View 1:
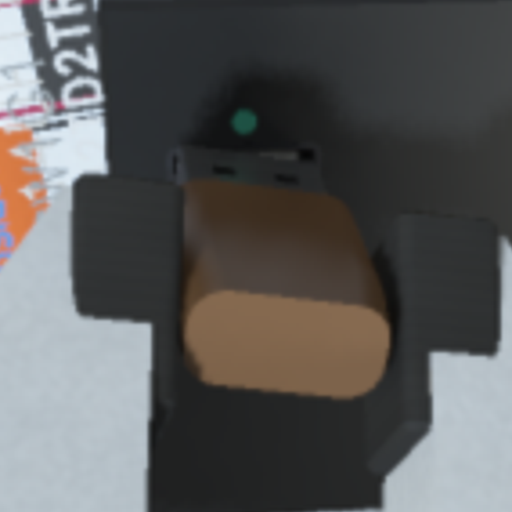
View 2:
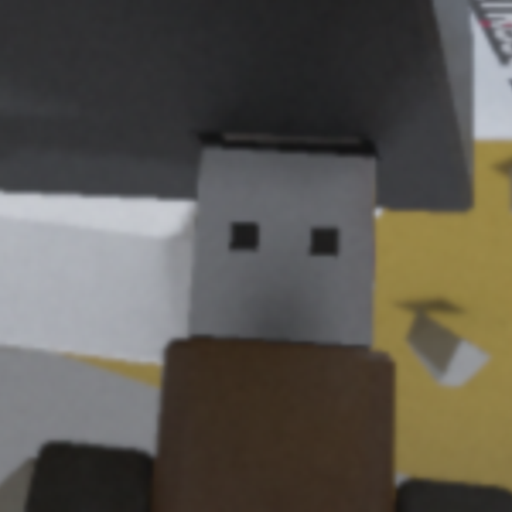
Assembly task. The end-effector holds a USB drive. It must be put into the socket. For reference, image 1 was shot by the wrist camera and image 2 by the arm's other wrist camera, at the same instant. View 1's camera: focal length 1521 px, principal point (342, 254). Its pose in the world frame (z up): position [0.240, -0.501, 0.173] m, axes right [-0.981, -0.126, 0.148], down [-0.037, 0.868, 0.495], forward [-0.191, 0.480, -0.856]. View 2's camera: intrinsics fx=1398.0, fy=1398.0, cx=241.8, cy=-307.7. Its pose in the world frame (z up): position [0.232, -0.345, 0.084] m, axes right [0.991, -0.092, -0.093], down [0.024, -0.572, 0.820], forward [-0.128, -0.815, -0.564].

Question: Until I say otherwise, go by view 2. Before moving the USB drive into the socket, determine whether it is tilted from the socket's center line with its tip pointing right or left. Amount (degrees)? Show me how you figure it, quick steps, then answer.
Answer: Tip at (288, 155)
20 mm back along its center line: (273, 486)
If it were straight, that would be at (263, 484)
The difference has a component of 9.7 px right
At about 16.18 px/mm, that's 9.7 / 16.18 = 0.6 mm
Its rear end leans asin(0.6 / 20) = 2° that way, so its tip points left
Answer: 2° left

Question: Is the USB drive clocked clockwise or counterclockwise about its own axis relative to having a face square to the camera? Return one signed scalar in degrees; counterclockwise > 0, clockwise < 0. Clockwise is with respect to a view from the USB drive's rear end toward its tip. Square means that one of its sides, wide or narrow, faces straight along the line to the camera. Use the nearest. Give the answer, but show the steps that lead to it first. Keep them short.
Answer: Across its tip, its midline runs from (201, 149) to (375, 160)
Square to the camera, that would run from (201, 149) to (375, 160)
So it's rolled about 0°
Answer: 0

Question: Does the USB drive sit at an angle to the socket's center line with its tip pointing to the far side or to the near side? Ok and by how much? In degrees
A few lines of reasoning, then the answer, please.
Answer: If it were straight, the USB drive would be seen about 74° from end-on
It's seen about 81° from end-on
Its rear end leans 81 - 74 = 7° to the far side, so its tip points to the near side
Answer: 7° to the near side

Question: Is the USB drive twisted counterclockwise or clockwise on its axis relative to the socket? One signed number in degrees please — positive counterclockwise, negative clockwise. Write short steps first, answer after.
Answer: Across its tip, its midline runs from (201, 149) to (375, 160)
Matched to the socket, that would run from (203, 152) to (374, 157)
So it's rolled about 10° clockwise
Answer: -10
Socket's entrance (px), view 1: (244, 175)
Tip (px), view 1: (245, 177)
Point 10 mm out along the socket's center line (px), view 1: (255, 231)
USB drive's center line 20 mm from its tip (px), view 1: (267, 267)
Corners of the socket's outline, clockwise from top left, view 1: (172, 153), (315, 147), (314, 197), (174, 203)
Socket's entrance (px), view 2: (288, 146)
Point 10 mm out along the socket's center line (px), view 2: (277, 299)
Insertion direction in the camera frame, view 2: [0.09, -0.82, 0.56]
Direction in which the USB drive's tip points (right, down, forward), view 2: [0.06, -0.89, 0.46]
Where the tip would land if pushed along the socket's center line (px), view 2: (288, 147)
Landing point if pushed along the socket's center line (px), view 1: (244, 174)
